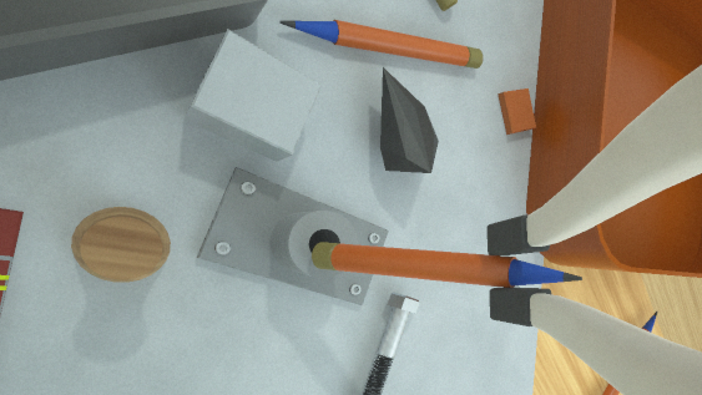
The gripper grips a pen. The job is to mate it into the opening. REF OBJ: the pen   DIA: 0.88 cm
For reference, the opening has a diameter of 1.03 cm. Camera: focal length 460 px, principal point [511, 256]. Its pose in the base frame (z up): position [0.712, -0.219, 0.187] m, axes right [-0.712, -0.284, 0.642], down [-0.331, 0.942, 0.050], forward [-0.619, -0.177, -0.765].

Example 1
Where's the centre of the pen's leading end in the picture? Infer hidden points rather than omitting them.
[319, 255]
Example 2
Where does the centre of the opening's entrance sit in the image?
[324, 244]
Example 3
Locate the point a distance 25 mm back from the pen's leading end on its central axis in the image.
[382, 260]
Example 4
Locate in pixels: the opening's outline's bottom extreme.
[322, 259]
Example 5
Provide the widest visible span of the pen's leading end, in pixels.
21
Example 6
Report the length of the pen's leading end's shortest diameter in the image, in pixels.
15
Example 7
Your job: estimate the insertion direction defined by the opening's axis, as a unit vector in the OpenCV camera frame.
[-0.64, -0.05, 0.77]
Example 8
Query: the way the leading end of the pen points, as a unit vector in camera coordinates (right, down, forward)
[-0.93, -0.07, 0.35]
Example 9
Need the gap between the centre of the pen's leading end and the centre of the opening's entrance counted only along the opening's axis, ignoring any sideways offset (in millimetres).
2
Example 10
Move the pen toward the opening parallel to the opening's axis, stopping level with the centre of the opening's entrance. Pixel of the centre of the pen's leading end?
[317, 255]
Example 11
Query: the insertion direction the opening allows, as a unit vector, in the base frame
[0.00, 0.00, -1.00]
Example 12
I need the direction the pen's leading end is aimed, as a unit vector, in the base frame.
[0.47, 0.14, -0.87]
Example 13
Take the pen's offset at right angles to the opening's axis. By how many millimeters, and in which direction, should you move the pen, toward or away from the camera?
2 mm away from the camera
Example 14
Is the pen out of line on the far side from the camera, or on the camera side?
On the camera side, 2 mm.
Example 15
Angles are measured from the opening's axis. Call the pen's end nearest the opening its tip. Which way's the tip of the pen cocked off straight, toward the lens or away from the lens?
Toward
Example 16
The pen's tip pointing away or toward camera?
toward
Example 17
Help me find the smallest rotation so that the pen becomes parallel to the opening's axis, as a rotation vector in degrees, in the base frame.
[-8, 28, 0]
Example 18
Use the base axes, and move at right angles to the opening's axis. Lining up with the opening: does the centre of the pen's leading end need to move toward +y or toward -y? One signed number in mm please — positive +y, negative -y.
-4
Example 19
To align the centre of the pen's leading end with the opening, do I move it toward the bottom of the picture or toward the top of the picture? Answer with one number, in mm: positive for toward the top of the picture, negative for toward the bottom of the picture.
4
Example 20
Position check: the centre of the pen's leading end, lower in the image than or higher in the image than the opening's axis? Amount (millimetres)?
4 mm lower
